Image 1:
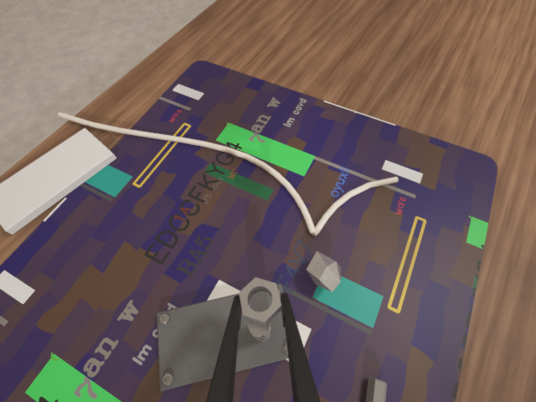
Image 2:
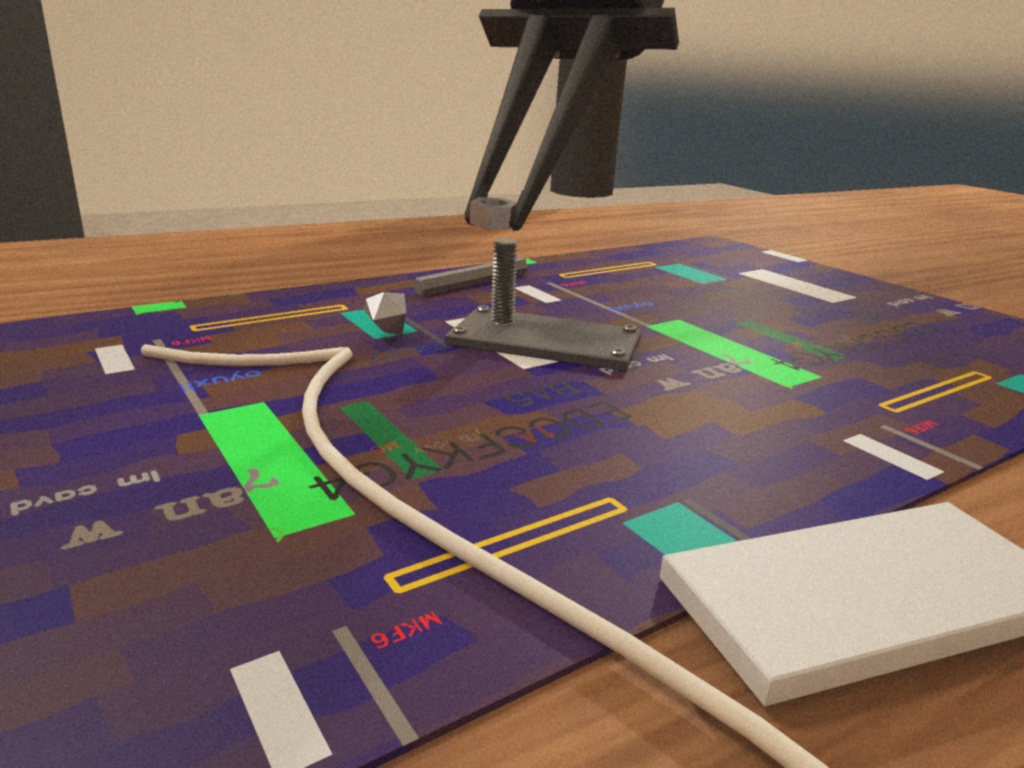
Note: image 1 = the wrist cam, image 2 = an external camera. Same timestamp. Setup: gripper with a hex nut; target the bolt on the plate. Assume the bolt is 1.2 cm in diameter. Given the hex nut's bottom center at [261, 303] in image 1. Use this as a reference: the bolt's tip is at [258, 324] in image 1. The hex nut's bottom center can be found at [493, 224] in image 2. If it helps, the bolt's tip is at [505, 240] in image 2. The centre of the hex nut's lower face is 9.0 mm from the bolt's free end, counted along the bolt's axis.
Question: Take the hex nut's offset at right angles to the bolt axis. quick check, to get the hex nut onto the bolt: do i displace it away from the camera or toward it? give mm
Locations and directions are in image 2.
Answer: away from the camera, 7 mm
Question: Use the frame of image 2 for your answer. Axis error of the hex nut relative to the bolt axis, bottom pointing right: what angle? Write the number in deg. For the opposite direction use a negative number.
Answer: -1
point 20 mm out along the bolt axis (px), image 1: [256, 319]
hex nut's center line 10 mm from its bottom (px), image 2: [494, 202]
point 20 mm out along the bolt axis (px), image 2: [507, 198]
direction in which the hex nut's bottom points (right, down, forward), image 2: [-0.07, 0.89, 0.45]
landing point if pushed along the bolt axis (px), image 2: [492, 243]
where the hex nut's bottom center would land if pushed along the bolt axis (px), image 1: [262, 306]
